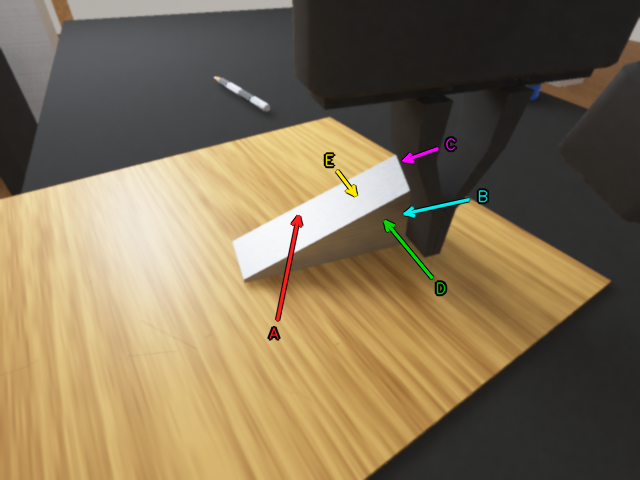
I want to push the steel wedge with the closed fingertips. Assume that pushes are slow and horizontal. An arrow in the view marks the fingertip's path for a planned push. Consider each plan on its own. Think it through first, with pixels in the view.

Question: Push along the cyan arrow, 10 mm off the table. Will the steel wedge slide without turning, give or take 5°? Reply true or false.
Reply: Center of mass: (358, 215)
Path: (468, 199) to (405, 213)
The line of the push goes through the center of mass.
That leaves almost no lever to turn it.
Answer: true

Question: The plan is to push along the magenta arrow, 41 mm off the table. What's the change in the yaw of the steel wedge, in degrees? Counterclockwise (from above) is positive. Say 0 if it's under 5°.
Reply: Center of mass: (358, 215)
Path: (437, 148) to (404, 160)
Looking along the push, its line passes 2 mm right of the center of mass.
That leaves almost no lever to turn it.
Answer: 0

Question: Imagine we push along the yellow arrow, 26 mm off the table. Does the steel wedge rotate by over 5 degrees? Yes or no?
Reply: Center of mass: (358, 215)
Path: (337, 171) to (355, 194)
The line of the push goes through the center of mass.
That leaves almost no lever to turn it.
Answer: No
